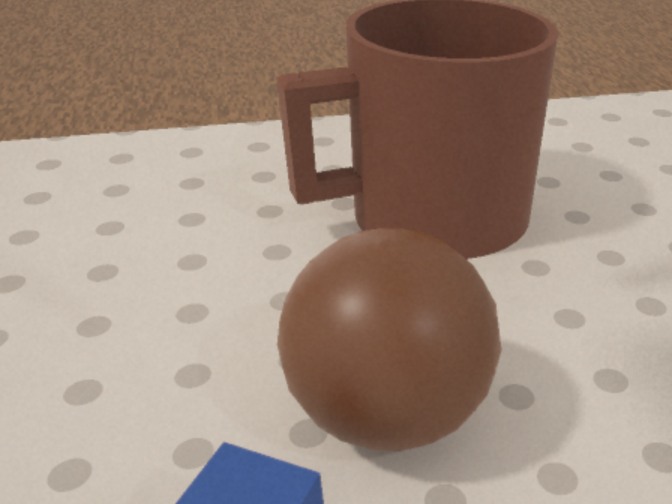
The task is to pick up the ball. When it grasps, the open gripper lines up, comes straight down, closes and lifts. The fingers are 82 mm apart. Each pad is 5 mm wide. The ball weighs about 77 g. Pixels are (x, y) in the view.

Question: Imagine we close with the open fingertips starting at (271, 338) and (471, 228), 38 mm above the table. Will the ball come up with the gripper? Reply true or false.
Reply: false
